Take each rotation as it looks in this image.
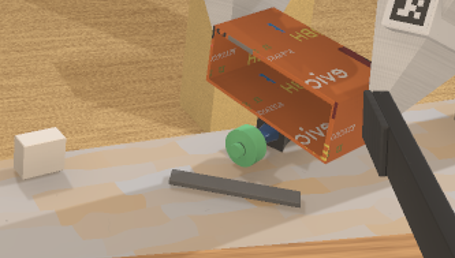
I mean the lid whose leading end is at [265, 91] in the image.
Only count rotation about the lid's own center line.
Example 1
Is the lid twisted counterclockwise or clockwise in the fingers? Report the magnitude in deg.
clockwise, 14.6 degrees
